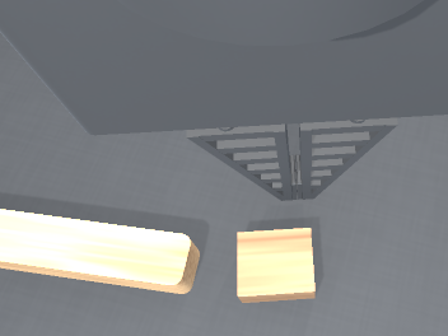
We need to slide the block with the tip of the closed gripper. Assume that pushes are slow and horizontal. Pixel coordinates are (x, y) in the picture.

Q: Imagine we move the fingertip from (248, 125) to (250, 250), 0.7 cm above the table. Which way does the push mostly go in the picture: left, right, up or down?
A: down

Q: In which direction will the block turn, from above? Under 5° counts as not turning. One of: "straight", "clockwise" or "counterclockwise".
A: counterclockwise
